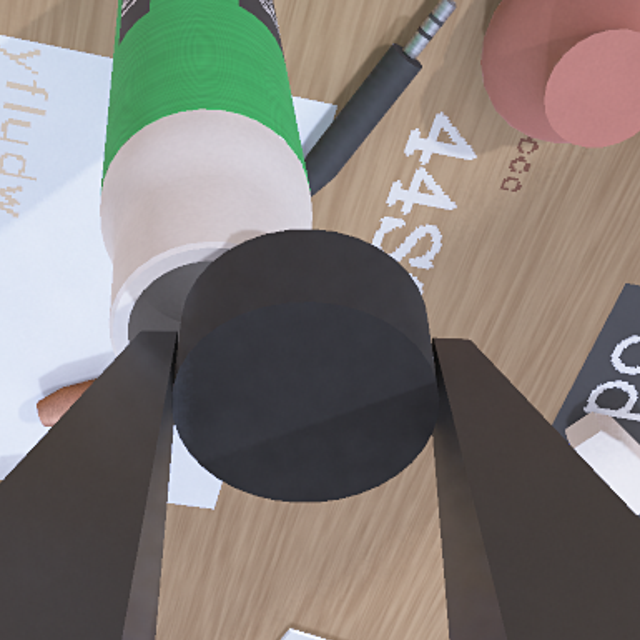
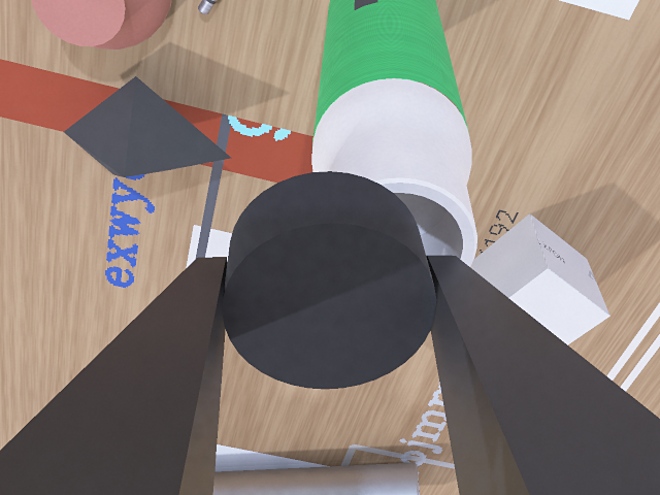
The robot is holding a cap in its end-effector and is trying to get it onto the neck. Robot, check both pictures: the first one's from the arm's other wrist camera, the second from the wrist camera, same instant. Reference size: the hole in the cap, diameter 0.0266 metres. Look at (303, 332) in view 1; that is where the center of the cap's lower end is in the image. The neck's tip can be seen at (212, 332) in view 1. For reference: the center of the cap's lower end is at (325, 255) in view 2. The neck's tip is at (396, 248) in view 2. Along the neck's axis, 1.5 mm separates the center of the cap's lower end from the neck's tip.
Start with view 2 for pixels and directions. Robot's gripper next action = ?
Swing the cap's tail end 5° left and 2° farther from the camera, pivoting on its leading end. Shift the cap 11.4 mm right. Then guide it straight on.
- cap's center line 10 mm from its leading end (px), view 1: (304, 384)
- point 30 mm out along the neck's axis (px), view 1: (220, 499)
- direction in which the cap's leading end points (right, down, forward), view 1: [0.02, -0.66, 0.75]
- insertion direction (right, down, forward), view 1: [-0.06, -0.63, 0.78]
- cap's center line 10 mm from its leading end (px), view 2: (328, 293)
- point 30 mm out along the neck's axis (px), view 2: (405, 389)
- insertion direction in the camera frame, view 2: [0.04, -0.60, 0.80]
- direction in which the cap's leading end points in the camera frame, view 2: [-0.04, -0.57, 0.82]
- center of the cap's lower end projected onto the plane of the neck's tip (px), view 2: (326, 249)
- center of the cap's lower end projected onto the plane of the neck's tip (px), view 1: (302, 325)

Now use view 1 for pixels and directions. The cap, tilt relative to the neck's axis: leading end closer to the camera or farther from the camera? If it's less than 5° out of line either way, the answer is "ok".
ok

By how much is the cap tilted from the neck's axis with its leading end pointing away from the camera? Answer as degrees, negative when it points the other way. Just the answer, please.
-2
